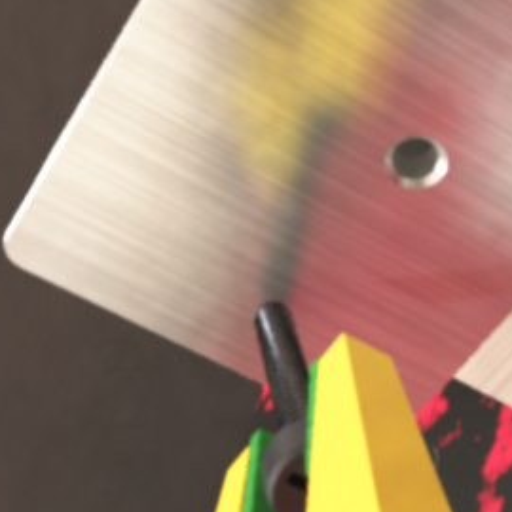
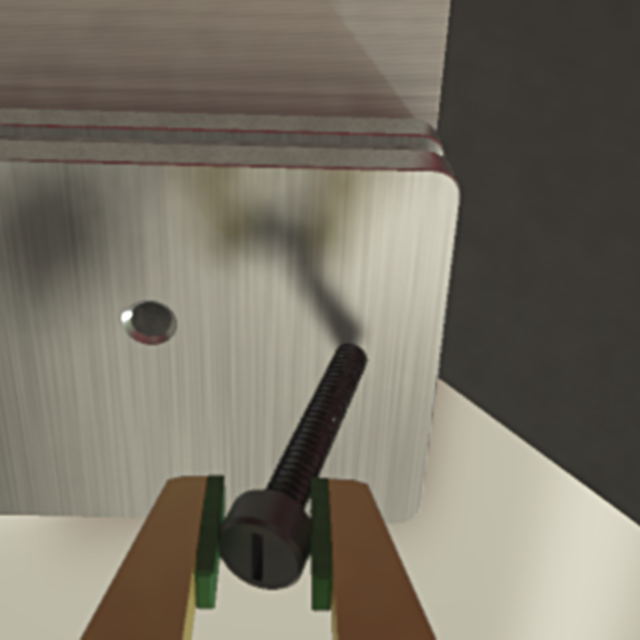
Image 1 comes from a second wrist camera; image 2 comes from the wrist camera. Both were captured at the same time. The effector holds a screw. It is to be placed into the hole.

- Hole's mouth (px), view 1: [415, 162]
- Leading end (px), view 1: [272, 316]
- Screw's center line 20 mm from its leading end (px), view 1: [289, 381]
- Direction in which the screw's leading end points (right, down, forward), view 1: [-0.19, -0.19, 0.96]
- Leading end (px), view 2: [351, 357]
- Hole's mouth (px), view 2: [150, 322]
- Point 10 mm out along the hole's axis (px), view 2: [139, 359]
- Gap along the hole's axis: 0.003 m
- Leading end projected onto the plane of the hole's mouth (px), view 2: [350, 346]
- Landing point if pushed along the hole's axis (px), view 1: [273, 304]
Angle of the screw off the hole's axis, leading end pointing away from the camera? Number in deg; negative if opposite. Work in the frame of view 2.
0
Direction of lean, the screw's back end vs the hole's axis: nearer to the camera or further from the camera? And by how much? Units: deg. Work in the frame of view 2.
0°
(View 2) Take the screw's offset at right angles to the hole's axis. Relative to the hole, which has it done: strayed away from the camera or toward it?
away
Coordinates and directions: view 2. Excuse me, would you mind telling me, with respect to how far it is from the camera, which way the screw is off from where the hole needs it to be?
Too far from the camera
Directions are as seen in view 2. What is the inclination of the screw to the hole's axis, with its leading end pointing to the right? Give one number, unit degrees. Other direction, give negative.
+18
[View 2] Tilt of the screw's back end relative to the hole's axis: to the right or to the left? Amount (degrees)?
18° left
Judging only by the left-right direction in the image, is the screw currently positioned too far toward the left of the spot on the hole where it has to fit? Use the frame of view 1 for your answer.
Yes
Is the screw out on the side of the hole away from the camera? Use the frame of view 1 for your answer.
Yes
